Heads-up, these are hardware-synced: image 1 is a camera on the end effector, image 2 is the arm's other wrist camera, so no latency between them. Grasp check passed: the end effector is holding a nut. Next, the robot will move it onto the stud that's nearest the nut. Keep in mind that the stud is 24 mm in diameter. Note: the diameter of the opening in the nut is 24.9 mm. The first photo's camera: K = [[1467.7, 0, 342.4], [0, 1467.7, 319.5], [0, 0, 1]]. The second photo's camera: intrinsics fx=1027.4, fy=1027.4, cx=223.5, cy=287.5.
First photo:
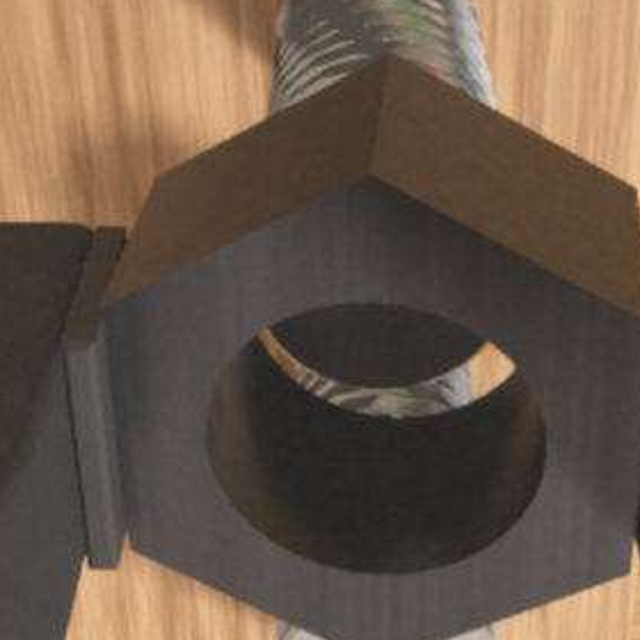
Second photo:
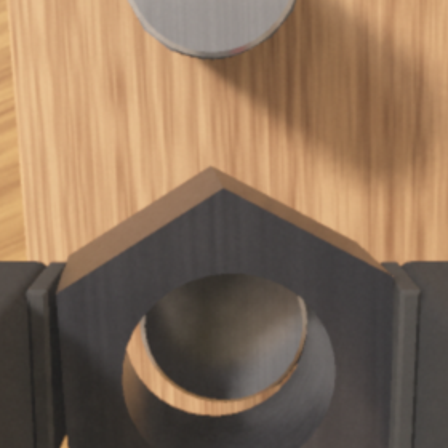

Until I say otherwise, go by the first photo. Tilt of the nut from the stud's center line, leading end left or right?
right

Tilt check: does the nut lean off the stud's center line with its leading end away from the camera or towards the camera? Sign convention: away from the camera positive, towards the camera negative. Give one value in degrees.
+0.9
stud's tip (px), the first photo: [382, 286]
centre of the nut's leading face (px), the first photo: [393, 298]
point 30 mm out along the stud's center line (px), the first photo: [385, 522]
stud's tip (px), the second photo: [223, 324]
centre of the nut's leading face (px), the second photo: [216, 328]
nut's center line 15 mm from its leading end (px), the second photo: [225, 362]
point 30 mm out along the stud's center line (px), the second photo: [223, 397]
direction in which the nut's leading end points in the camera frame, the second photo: [-0.08, -0.24, 0.97]
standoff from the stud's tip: 1.9 mm
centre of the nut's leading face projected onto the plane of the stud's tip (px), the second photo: [216, 325]
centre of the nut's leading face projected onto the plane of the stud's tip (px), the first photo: [393, 286]

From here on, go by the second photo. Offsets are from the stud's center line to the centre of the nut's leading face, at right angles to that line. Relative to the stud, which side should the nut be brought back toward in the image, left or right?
Right

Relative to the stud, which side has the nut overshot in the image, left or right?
Left
